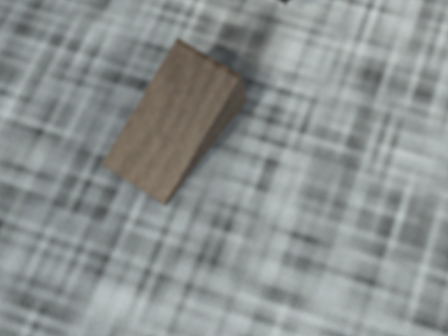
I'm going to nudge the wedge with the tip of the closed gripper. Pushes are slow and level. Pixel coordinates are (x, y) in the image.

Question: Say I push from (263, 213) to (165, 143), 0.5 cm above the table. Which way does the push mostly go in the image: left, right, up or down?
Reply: left

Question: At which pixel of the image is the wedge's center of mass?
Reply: (183, 111)

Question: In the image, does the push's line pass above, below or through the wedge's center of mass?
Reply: Below it

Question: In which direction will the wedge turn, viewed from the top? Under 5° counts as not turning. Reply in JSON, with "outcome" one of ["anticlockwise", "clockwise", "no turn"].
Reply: {"outcome": "clockwise"}
